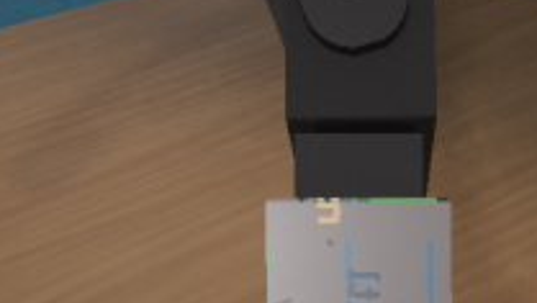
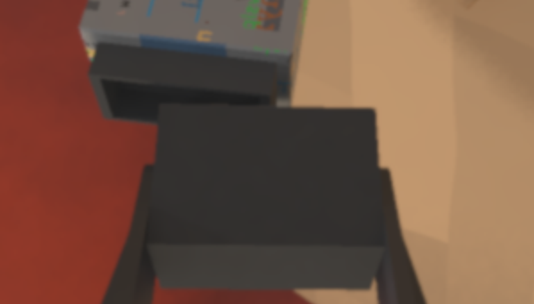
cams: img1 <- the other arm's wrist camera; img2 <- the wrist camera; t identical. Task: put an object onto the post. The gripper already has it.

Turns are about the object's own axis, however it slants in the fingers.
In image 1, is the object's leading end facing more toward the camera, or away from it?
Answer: toward
